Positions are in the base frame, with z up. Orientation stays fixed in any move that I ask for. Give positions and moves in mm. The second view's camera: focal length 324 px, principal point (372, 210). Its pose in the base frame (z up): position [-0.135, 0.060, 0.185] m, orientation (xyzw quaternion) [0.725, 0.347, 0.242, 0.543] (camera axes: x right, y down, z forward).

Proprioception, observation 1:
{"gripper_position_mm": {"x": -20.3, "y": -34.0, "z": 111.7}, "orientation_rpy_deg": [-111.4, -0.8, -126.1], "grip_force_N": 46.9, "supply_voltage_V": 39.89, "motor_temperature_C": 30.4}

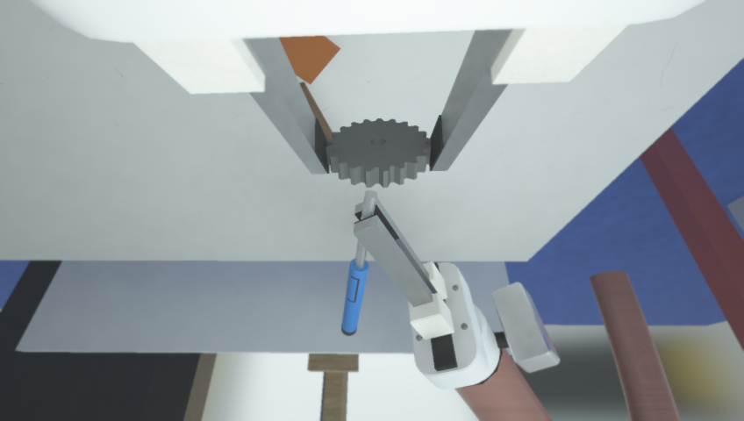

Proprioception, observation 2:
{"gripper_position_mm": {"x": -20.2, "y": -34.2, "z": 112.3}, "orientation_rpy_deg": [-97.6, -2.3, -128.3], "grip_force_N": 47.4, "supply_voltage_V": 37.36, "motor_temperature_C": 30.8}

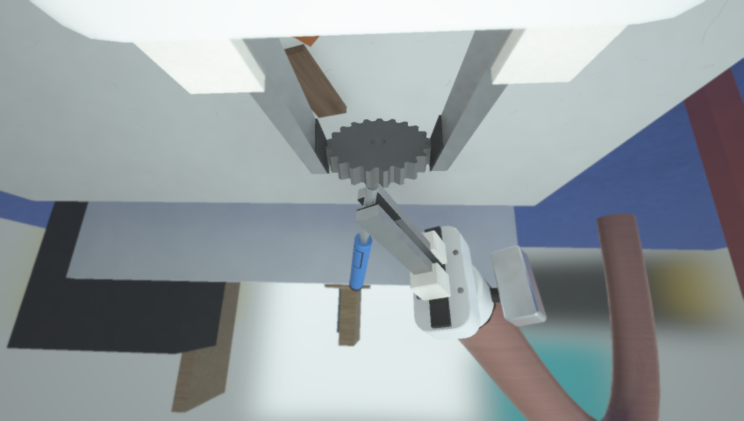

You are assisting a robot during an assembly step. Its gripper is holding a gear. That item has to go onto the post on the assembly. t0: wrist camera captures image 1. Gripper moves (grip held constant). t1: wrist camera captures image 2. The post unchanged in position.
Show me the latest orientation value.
[-97.6, -2.3, -128.3]

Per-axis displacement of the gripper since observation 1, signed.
{"x": 0.1, "y": -0.2, "z": 0.6}

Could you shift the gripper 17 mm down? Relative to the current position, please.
{"x": 0.0, "y": 0.0, "z": -17.0}
